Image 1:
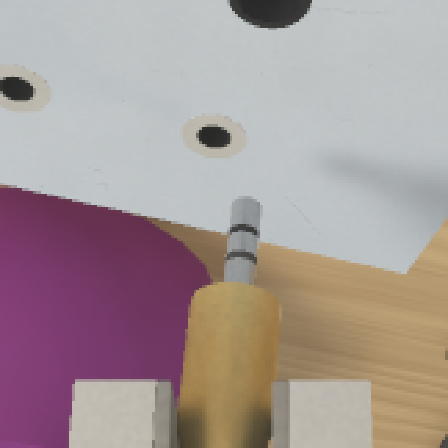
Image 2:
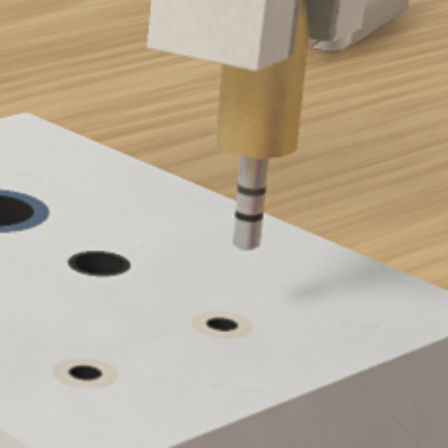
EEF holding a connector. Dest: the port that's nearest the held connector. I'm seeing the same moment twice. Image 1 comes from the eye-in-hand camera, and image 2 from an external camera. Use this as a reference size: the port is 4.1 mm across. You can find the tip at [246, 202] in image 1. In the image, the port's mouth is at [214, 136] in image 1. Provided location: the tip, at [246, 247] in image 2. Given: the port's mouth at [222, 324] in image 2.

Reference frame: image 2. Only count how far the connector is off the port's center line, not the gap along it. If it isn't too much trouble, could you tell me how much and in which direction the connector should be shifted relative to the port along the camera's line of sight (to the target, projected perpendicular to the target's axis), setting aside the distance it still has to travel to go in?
4.1 mm toward the camera
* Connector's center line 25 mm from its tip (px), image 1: [227, 396]
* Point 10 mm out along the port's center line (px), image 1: [206, 205]
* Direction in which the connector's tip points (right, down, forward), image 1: [0.07, -0.89, 0.45]
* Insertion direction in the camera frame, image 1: [0.06, -0.89, 0.45]
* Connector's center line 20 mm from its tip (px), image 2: [260, 98]
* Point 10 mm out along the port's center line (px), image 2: [228, 252]
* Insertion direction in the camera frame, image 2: [-0.01, 0.91, 0.42]
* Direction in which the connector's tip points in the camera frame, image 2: [-0.01, 0.91, 0.43]
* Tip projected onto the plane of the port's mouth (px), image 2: [239, 312]
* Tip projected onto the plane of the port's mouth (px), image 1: [252, 139]
